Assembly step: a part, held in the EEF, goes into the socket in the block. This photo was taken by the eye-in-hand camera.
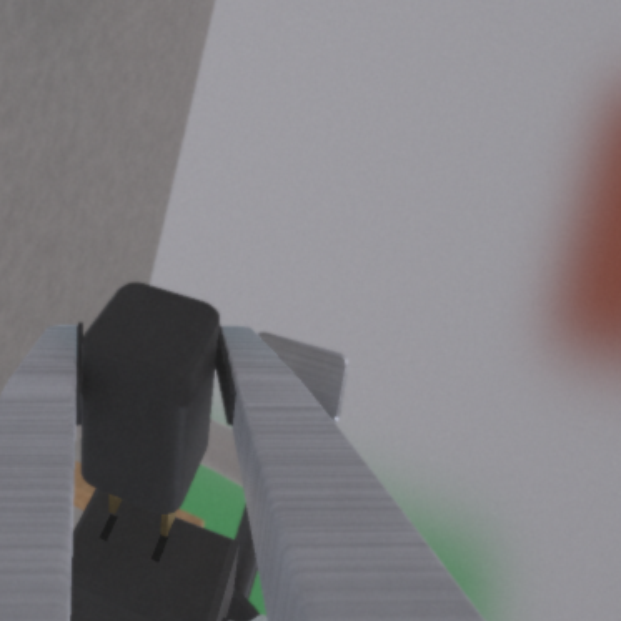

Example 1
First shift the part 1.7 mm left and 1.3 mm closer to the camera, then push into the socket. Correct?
Not yet. Roll the part 2.2 deg counterclockwise, as seen from its back end. Then make that move, and slide it straight in.

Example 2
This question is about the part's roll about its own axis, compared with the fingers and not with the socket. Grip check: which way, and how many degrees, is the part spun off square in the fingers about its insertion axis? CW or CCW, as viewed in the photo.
CW 26.4°

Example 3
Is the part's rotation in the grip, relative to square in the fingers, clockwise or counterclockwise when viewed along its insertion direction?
Clockwise

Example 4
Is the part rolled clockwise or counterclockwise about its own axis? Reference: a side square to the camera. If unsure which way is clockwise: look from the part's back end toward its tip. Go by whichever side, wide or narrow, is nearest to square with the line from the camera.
Clockwise
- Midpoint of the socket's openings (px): (133, 537)
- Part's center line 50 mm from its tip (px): (152, 337)

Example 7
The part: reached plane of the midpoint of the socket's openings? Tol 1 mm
No
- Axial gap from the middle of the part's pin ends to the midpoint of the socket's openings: 6.1 mm
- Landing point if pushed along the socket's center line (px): (141, 533)
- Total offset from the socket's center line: 2.2 mm
